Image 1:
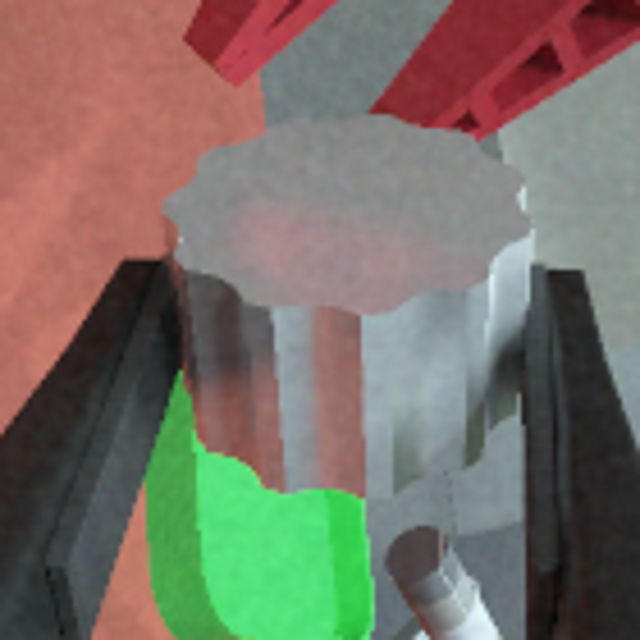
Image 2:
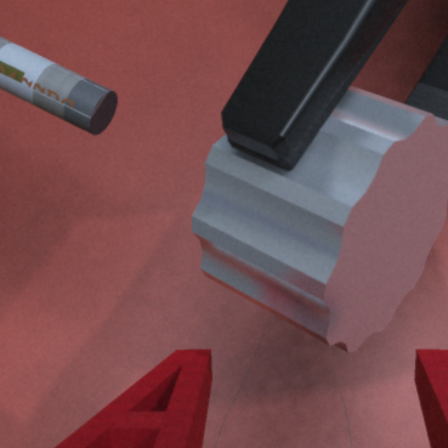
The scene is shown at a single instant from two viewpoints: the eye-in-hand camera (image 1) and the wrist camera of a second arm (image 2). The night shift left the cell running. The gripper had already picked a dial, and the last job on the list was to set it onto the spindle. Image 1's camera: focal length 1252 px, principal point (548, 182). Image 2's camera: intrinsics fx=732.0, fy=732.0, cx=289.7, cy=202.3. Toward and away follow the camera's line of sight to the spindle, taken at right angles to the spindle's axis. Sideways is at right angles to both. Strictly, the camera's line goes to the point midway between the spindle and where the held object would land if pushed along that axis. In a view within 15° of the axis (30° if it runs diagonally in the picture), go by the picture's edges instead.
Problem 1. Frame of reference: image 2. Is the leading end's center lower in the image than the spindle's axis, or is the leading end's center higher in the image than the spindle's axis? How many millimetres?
2.0 mm higher
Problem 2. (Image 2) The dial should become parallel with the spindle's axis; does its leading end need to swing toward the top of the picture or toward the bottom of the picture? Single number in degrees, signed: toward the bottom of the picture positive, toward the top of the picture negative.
-1
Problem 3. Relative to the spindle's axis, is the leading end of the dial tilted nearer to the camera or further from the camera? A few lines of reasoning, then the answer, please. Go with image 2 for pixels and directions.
If it were straight, the dial would be seen about 79° from end-on
It's seen about 59° from end-on
Its rear end leans 79 - 59 = 20° nearer to the camera, so its leading end points further from the camera
Answer: further
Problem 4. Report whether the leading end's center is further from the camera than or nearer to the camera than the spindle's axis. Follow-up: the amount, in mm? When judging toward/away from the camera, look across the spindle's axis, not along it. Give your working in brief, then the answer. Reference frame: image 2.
Image 2: leading end at (272, 181), spindle at (103, 113)
Image 1: leading end at (357, 376), spindle at (416, 553)
Let g be the gap along the axis, d the offset away from image 2's camera, and s the offset downward in image 2
s ≈ -2.0 mm
In image 2 it looks 26.0 mm out along the axis: 0.91 g + 0.41 d = 26.0
In image 1 it looks 4.0 mm across the axis (right is positive): -0.99 d + 0.14 s = 4.0
Solving: g = 30.5 mm, d = -4.3 mm
Answer: 4.3 mm nearer
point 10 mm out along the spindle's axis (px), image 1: (385, 502)
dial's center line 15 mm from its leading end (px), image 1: (353, 258)
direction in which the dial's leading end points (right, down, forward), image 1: [-0.05, 0.85, 0.53]
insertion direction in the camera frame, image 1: [0.28, 0.76, 0.59]
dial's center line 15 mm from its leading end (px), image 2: (356, 218)
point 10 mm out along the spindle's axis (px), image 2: (157, 139)
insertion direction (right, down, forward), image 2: [-0.89, -0.43, 0.15]
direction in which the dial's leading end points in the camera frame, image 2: [-0.80, -0.37, 0.48]
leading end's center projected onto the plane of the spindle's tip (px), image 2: (98, 96)
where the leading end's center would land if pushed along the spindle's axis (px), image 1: (453, 548)
